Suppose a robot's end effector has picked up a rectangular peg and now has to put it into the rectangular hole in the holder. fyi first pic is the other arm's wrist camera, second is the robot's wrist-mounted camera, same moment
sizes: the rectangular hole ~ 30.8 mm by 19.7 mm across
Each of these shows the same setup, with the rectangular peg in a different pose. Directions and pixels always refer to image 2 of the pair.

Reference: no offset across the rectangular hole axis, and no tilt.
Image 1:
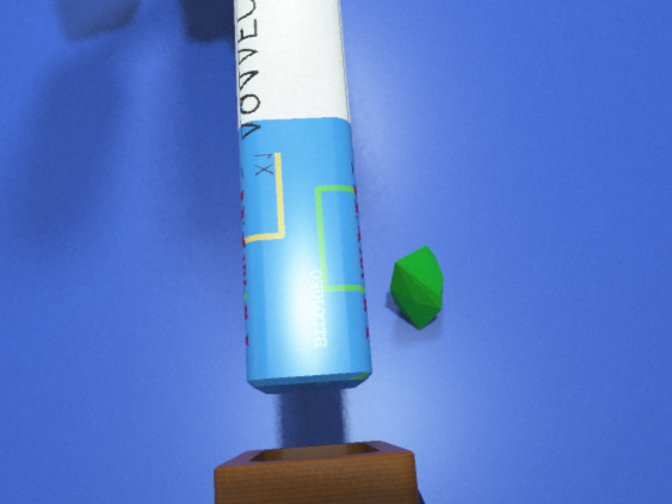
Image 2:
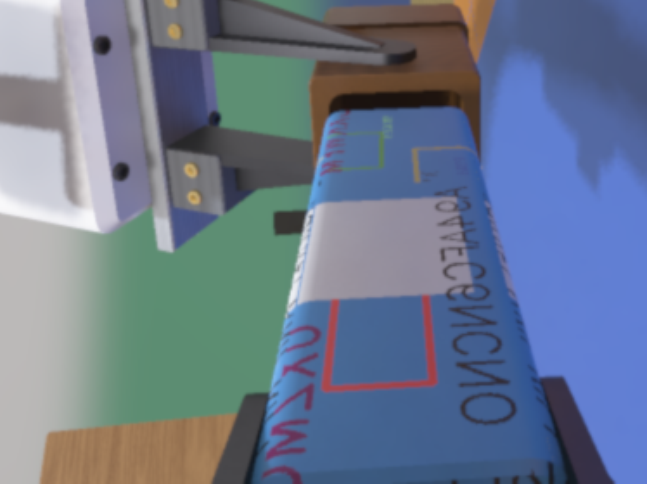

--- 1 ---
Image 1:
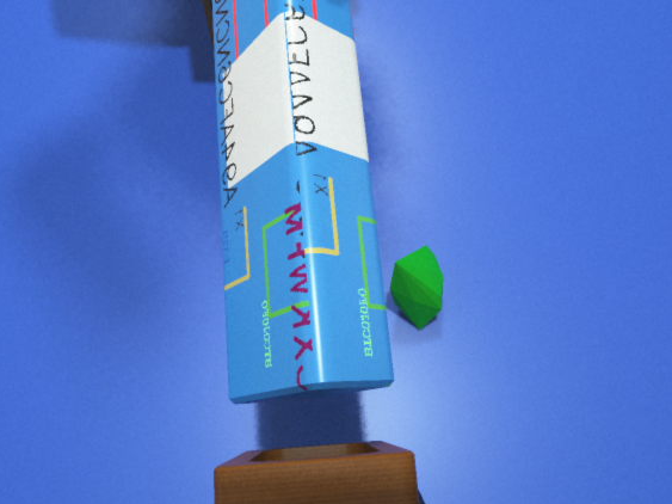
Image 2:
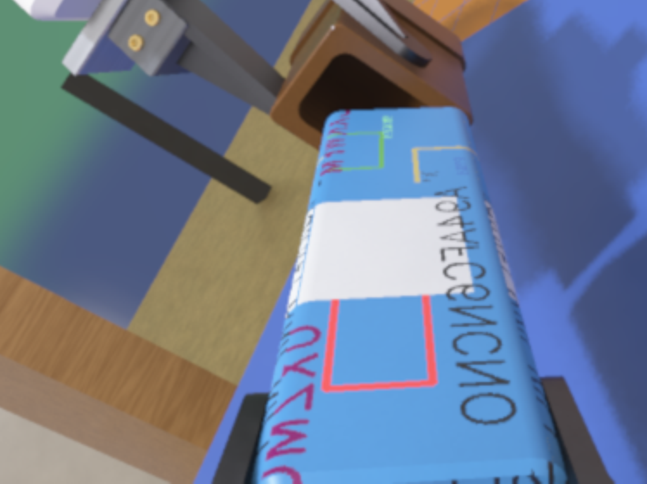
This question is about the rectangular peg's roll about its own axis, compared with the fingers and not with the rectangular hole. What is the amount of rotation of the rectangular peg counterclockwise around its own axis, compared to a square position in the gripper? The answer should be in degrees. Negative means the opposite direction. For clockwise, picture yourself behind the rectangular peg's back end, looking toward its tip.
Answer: 0
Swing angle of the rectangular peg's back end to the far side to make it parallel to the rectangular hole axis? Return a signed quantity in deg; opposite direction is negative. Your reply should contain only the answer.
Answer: 0
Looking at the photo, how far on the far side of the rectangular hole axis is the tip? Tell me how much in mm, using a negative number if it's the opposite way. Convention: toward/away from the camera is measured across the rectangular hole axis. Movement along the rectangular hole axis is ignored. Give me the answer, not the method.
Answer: 3
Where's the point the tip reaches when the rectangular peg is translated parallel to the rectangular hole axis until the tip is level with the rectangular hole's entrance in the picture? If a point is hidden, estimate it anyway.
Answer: [398, 133]
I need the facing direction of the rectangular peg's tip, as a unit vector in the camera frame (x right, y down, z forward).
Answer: [-0.06, -0.29, 0.95]

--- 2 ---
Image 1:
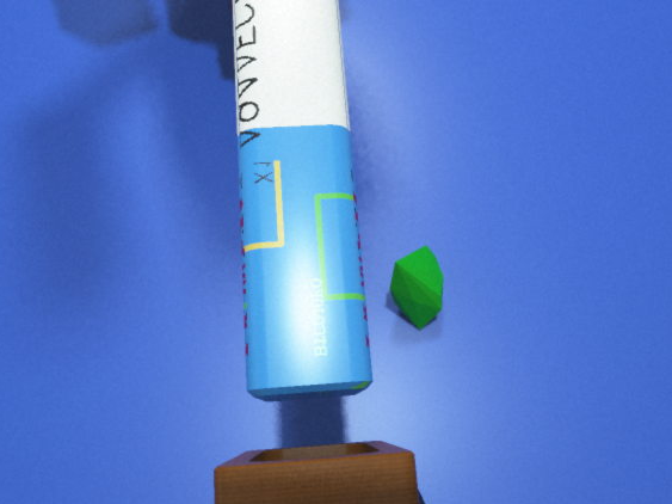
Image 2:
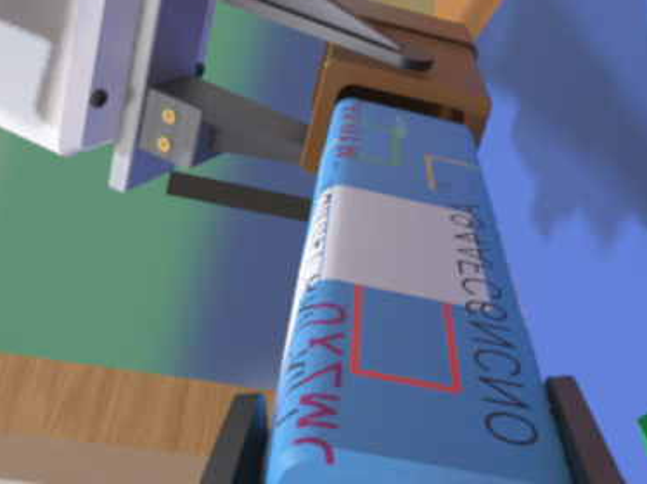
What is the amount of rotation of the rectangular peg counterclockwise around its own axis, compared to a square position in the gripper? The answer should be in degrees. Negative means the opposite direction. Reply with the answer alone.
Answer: -17
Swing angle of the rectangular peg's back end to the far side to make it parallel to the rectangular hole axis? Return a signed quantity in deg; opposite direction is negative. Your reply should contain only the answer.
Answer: 0
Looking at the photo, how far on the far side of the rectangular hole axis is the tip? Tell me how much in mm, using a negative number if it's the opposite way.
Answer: 0
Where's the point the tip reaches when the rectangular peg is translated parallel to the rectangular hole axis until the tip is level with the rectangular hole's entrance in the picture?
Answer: [396, 135]
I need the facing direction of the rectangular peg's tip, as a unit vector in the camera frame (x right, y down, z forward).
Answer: [-0.07, -0.29, 0.96]

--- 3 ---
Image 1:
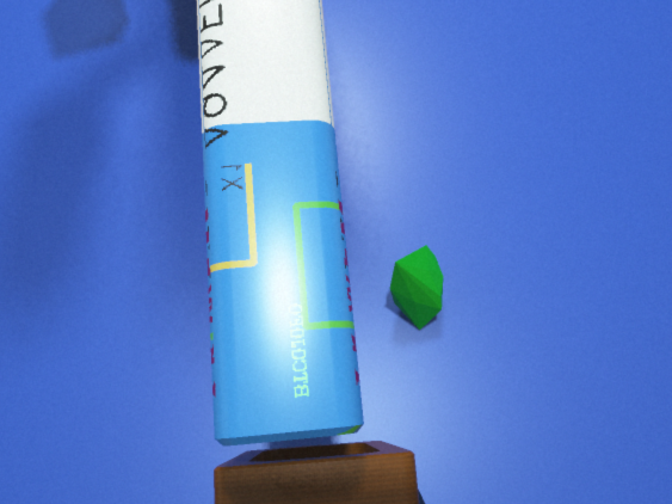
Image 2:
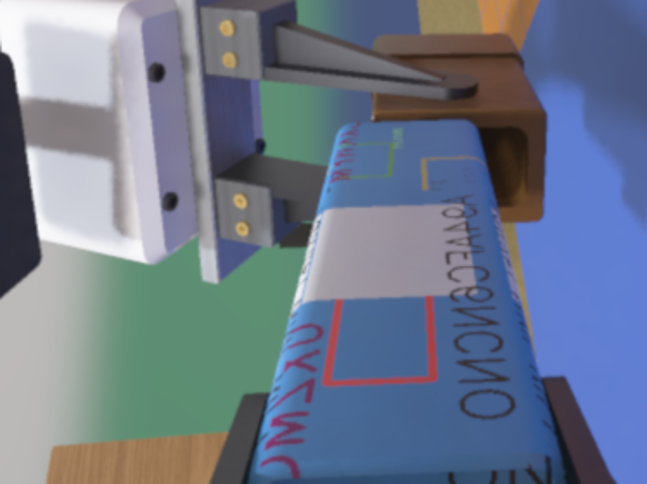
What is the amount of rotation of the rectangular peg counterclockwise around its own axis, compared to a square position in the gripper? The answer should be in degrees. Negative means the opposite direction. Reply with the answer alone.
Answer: 0
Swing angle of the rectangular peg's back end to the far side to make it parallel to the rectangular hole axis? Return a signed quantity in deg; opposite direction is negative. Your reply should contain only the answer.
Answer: 1
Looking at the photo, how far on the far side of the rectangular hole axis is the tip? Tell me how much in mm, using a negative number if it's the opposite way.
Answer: -4
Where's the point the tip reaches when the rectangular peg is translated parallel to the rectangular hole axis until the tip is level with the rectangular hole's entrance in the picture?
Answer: [408, 156]
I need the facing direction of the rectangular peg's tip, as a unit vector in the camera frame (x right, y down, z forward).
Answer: [-0.04, -0.26, 0.97]

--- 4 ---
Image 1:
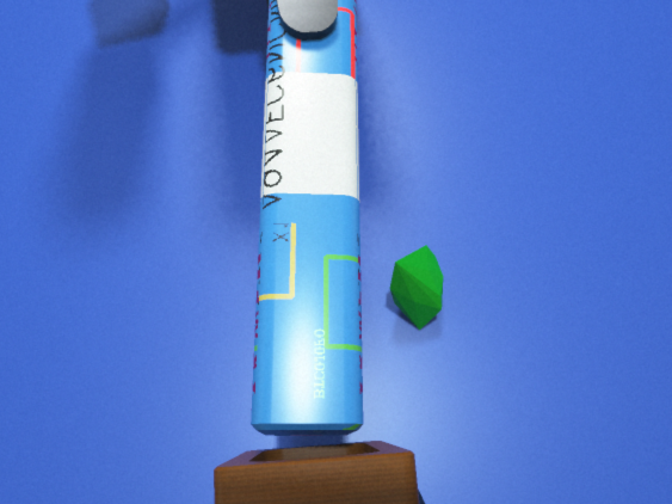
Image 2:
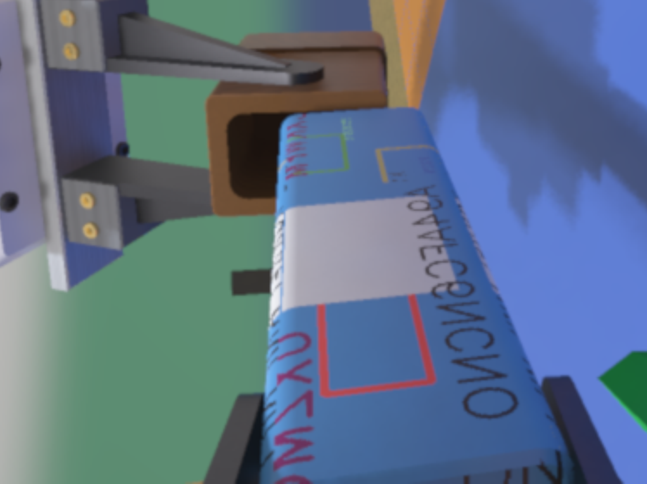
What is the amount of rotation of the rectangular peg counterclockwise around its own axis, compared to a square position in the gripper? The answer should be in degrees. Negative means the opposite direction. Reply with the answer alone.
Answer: 0
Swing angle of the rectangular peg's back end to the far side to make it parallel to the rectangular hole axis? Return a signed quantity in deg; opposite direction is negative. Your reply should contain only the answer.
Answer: -4
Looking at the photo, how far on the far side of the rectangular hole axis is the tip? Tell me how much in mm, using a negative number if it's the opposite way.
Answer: -3
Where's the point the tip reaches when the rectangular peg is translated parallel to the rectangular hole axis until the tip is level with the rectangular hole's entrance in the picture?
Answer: [355, 147]
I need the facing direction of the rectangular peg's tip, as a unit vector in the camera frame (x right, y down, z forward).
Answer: [-0.17, -0.29, 0.94]

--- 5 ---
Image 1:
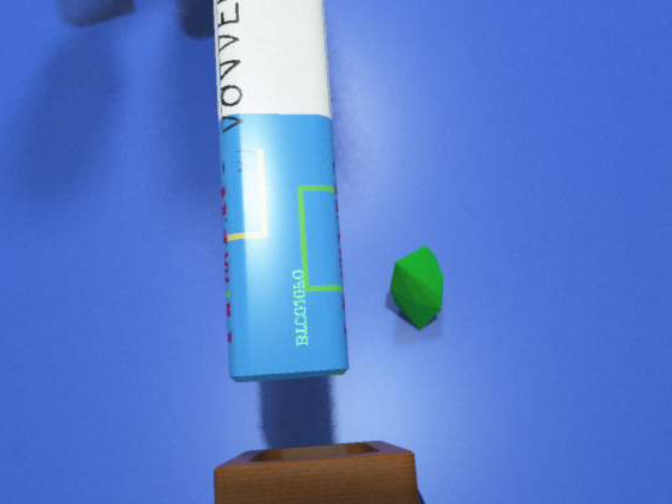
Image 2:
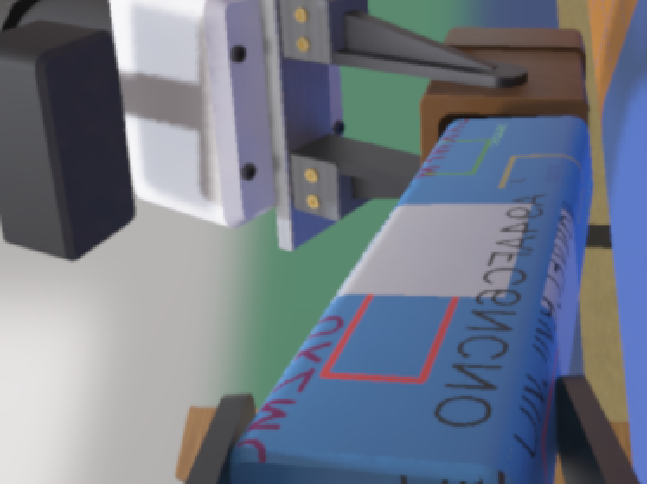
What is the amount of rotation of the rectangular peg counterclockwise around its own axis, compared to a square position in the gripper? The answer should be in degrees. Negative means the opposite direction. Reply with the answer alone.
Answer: 6
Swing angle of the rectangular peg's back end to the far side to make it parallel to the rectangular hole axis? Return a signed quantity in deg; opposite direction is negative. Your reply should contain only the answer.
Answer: -1
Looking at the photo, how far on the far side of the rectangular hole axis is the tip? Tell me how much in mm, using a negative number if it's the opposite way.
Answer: -5
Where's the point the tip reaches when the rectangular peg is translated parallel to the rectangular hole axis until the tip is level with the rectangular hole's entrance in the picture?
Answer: [521, 137]
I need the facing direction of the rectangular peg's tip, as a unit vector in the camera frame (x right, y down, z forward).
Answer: [0.24, -0.27, 0.93]
